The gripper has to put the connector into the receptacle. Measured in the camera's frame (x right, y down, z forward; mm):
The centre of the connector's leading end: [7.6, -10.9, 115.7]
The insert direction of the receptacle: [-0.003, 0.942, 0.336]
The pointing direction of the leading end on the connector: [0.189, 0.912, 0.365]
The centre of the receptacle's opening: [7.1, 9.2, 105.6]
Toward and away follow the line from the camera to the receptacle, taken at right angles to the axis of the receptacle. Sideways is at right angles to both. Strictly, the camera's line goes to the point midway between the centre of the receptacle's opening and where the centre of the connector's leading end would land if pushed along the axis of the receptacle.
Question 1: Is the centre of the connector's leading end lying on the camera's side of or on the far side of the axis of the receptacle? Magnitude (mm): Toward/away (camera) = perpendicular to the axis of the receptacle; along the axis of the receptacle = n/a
far side, 16 mm

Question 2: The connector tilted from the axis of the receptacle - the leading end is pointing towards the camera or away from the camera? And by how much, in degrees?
away, 3°

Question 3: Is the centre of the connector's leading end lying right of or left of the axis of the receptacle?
left

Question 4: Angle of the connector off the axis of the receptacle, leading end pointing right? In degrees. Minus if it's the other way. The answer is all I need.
11
